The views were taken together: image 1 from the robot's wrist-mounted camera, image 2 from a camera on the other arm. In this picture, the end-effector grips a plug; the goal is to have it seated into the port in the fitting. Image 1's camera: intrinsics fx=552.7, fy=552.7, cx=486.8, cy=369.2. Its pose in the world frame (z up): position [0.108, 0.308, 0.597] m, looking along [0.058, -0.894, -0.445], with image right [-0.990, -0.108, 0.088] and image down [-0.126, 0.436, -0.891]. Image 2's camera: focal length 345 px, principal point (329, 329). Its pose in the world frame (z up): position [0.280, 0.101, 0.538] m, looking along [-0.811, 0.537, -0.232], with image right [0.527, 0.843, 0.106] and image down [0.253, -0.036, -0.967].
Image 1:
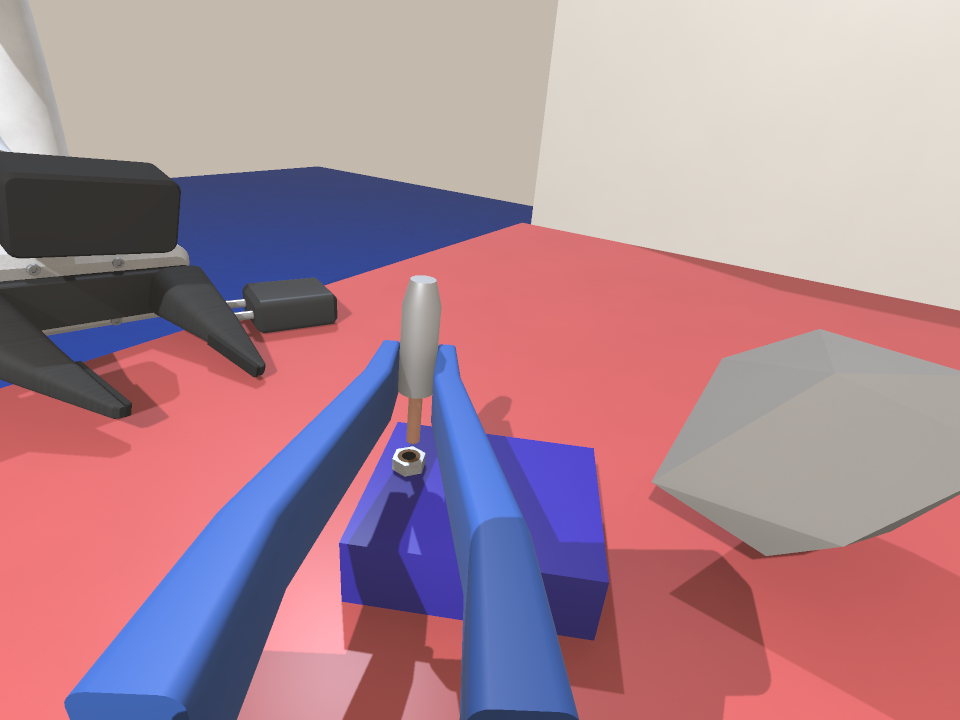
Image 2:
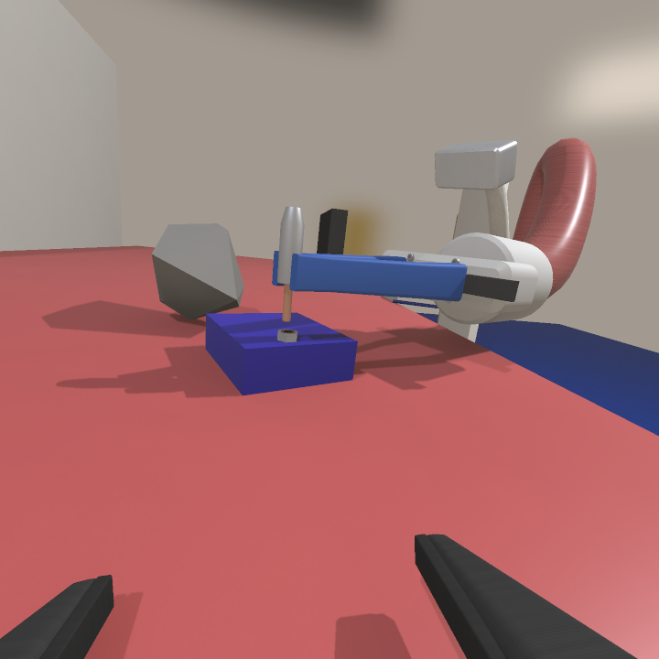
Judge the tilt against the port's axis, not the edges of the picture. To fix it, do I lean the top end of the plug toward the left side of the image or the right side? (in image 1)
Left side
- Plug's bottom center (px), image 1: (412, 441)
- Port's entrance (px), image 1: (409, 455)
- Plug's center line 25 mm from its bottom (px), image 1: (417, 367)
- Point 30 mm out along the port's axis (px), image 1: (411, 367)
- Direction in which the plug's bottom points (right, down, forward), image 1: [-0.11, 0.89, 0.44]
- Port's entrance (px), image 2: (287, 331)
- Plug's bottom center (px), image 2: (286, 321)
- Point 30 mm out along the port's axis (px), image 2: (293, 267)
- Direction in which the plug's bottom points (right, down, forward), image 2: [-0.09, 0.97, 0.21]
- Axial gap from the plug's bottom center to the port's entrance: 5 mm
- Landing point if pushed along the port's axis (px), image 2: (285, 331)
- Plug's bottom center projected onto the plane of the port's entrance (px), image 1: (412, 454)
